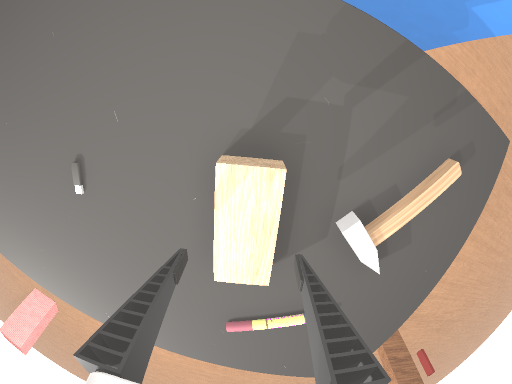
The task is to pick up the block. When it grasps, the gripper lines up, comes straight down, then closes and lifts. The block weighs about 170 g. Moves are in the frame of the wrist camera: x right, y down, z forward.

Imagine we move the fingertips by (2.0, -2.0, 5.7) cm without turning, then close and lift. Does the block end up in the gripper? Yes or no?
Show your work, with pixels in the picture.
Open fingertips: (220, 223) and (304, 226)
Their height above the table: 1.4 cm
Way in: a finger hits the block at (215, 236).
Answer: No
